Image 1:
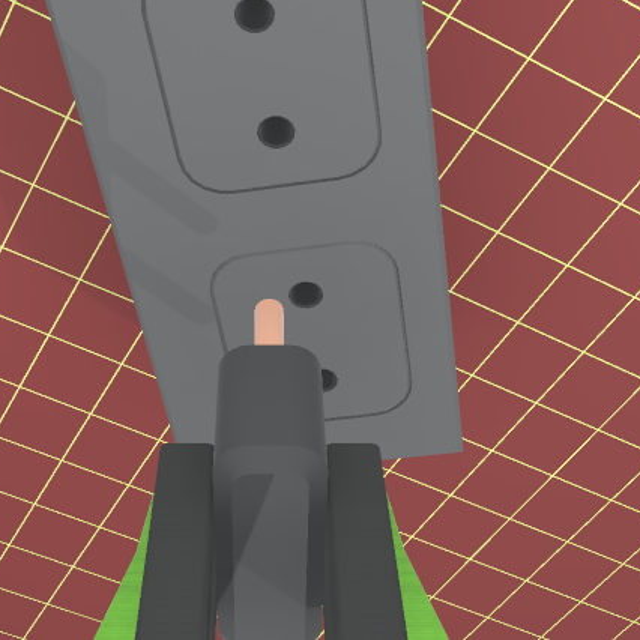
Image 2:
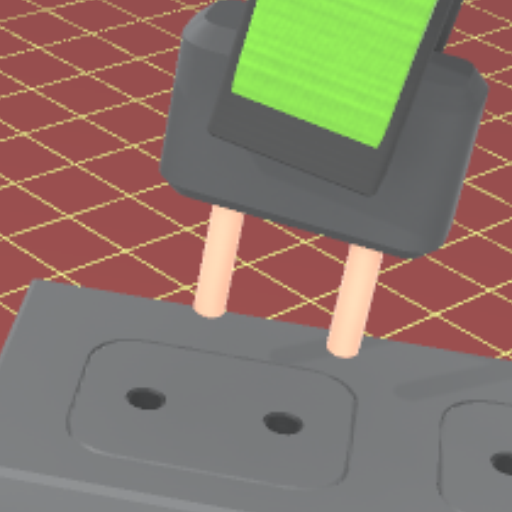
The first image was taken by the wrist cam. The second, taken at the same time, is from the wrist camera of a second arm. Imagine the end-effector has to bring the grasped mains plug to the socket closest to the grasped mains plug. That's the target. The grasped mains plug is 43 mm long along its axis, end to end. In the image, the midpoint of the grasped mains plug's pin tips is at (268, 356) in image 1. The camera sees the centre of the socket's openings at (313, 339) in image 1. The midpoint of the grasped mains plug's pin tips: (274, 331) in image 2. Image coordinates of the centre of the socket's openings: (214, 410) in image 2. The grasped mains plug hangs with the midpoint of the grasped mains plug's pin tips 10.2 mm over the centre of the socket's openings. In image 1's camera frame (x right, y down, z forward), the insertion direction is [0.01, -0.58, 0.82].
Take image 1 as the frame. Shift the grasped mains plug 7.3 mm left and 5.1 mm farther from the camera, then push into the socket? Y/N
No. That move goes the wrong way. Swing the grasped mains plug's back end 2.3° farther from the camera, pivoting on its tip. Turn it 9.3° counterclockwise, as seen from its back end. Shift the grasped mains plug 7.3 mm right and 5.1 mm farther from the camera. Then guide it straight in.
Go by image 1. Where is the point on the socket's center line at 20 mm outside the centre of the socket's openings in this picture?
(316, 424)
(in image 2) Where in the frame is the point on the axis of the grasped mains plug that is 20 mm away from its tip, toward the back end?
(303, 202)
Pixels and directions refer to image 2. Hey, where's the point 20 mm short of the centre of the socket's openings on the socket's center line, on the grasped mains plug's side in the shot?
(234, 283)
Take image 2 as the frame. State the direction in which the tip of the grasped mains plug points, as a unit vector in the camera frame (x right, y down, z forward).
[-0.12, 0.80, 0.59]
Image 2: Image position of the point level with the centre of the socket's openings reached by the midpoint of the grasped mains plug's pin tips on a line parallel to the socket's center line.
(263, 393)
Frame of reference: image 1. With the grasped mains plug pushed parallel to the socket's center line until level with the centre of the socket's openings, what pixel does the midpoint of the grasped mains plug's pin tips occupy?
(269, 315)
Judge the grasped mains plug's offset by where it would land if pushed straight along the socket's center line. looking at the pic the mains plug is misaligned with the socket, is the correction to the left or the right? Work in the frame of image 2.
to the left
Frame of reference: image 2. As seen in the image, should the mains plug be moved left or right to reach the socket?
Left
